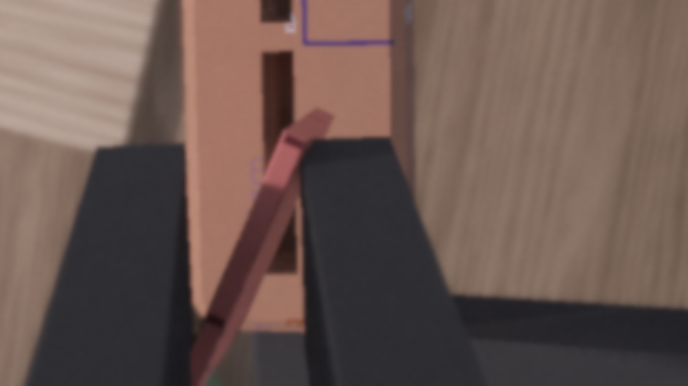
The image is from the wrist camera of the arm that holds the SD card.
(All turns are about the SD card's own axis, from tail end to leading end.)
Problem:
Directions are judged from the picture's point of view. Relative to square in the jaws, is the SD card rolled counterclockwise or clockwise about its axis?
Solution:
Clockwise
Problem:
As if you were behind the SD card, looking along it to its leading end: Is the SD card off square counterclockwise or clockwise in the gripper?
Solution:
Clockwise
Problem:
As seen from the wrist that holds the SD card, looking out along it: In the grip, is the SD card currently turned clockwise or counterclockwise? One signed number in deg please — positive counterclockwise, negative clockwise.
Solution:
-25
